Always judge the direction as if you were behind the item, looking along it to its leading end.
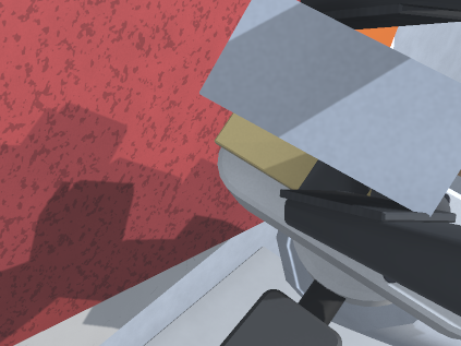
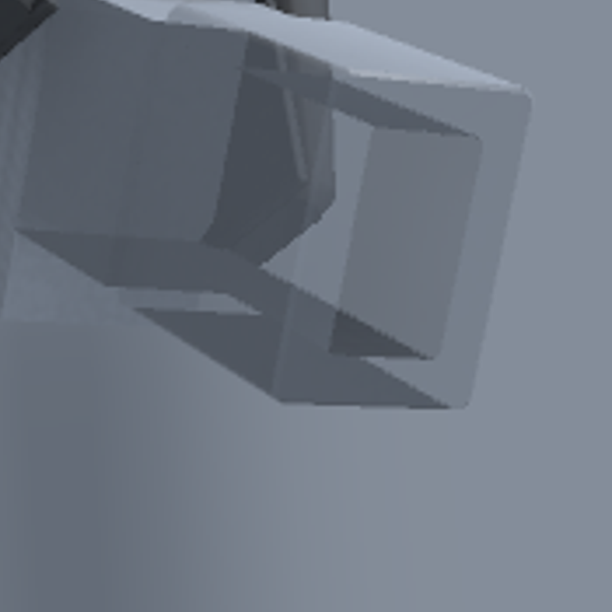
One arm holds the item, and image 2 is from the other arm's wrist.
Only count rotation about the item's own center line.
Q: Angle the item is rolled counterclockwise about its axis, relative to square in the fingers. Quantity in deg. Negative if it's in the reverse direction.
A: -25
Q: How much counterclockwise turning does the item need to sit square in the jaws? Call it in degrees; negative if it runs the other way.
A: 25
